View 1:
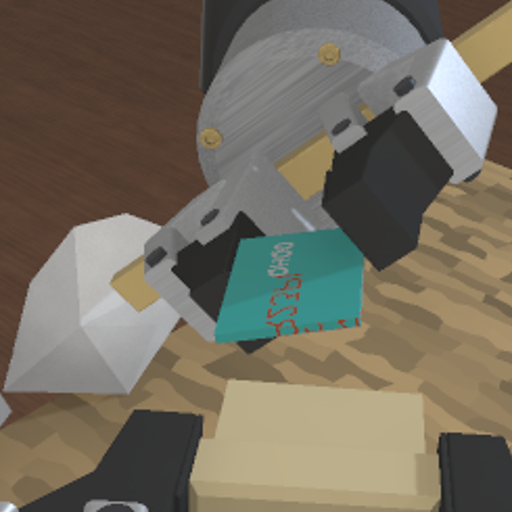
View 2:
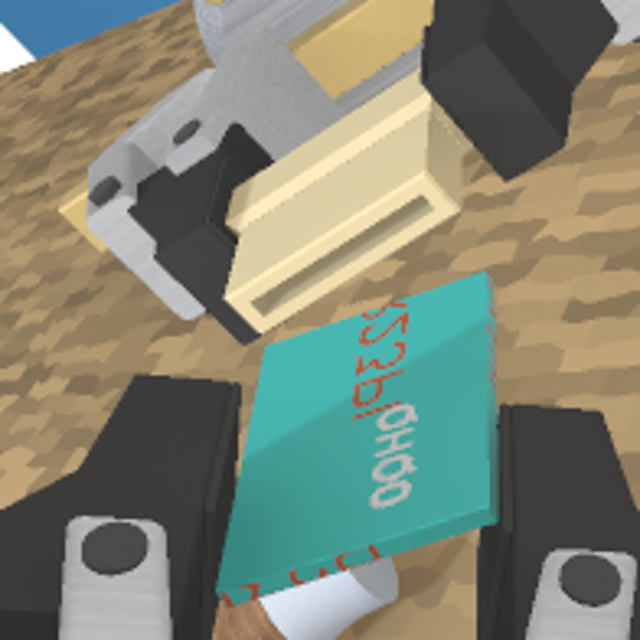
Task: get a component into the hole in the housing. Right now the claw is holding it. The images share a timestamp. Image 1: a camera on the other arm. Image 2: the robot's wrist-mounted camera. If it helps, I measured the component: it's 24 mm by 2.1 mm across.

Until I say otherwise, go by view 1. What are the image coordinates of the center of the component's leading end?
(287, 330)
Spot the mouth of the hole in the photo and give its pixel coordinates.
(325, 402)
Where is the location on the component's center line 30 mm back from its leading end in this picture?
(302, 241)
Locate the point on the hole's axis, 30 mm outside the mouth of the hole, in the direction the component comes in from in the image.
(335, 294)
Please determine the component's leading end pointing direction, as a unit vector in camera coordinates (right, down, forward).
[0.06, 0.46, -0.88]
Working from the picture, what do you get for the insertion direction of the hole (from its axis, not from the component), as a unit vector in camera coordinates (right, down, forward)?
[0.06, 0.46, -0.88]
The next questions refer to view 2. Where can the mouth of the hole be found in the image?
(341, 256)
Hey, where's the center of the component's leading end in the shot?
(379, 315)
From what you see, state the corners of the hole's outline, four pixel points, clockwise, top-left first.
(249, 302), (421, 193), (435, 209), (263, 317)
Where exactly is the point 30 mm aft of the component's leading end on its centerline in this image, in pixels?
(357, 540)
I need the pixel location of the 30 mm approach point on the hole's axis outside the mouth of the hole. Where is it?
(314, 442)
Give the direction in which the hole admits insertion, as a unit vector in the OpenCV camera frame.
[-0.05, -0.45, 0.89]
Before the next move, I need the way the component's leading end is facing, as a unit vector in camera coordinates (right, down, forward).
[-0.05, -0.45, 0.89]
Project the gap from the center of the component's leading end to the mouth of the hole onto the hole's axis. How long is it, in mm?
16.9 mm
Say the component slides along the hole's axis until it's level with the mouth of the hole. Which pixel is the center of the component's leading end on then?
(388, 221)
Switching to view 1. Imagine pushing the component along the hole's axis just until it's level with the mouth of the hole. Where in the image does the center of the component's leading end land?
(277, 395)
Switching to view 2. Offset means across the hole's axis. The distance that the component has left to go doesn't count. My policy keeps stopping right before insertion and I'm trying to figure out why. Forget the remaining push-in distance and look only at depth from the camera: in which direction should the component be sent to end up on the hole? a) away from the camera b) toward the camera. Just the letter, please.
a
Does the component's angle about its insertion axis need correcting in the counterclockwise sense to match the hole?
Yes.
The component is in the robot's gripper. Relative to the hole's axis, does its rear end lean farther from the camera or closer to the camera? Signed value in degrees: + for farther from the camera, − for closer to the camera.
0
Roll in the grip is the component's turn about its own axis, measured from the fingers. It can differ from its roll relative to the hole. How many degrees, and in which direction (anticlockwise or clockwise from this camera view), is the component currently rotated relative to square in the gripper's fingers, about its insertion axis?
29°, anticlockwise
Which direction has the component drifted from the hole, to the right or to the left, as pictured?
It has drifted to the right.
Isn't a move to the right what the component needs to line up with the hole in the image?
No
